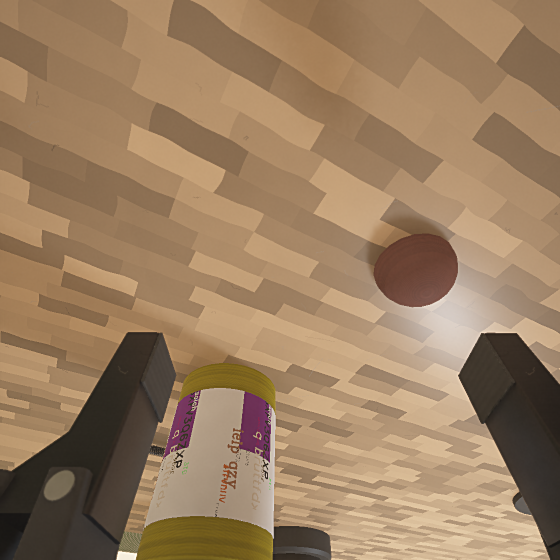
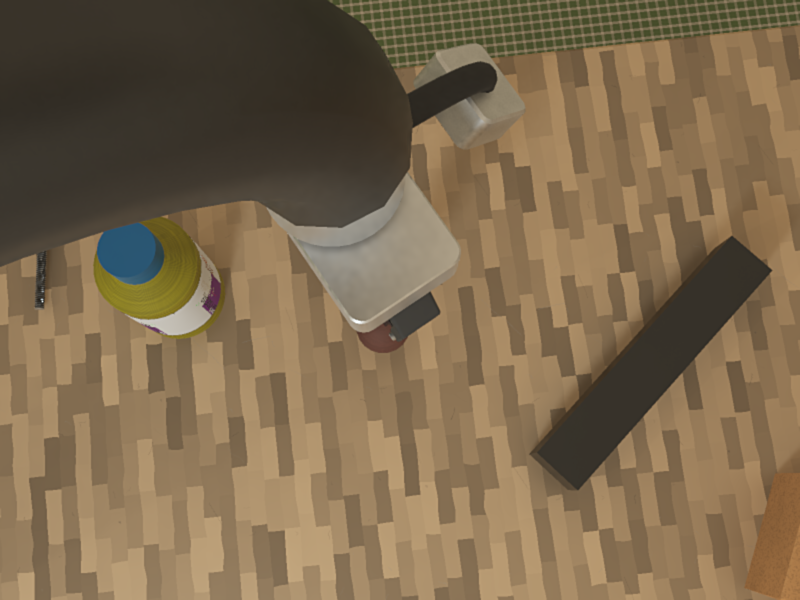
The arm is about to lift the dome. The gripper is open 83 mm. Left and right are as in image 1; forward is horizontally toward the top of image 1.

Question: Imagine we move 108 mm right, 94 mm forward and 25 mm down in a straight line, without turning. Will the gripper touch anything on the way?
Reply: Yes.
